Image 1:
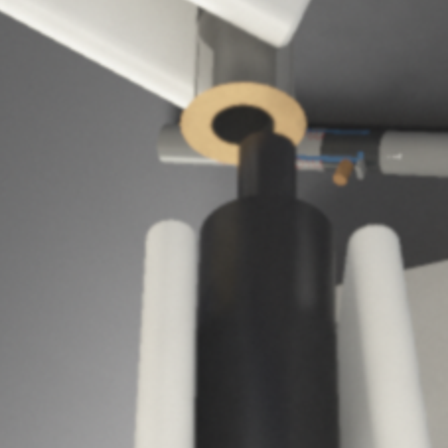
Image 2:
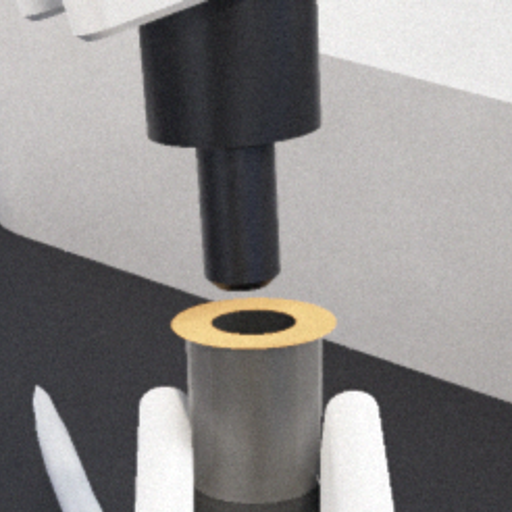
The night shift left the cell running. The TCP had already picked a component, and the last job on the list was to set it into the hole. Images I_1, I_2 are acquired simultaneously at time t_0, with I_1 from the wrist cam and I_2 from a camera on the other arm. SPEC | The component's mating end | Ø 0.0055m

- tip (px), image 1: (267, 144)
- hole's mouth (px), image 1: (243, 125)
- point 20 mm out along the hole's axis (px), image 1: (239, 303)
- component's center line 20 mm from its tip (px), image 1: (265, 321)
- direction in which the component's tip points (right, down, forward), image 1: [0.05, -0.82, 0.56]
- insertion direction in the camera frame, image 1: [0.05, -0.85, 0.53]
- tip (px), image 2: (243, 283)
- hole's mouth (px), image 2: (253, 322)
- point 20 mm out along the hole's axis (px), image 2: (250, 28)
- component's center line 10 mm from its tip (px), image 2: (235, 143)
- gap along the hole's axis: 2 mm
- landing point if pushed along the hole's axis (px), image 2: (243, 313)
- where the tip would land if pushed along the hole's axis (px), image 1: (267, 126)
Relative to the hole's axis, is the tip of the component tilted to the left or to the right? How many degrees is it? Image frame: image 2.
2° right
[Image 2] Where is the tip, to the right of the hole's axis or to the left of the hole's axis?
left
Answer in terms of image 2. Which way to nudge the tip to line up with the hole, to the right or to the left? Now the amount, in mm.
1 mm right
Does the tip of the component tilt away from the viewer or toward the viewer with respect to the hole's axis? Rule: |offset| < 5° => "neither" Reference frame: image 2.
neither
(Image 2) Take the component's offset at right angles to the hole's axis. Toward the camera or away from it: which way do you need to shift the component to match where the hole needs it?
Toward
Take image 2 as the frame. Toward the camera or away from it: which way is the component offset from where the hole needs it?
Away
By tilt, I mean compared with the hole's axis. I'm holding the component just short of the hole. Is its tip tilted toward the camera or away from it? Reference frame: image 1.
Away from the camera.
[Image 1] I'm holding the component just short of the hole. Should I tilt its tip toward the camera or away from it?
Toward the camera.
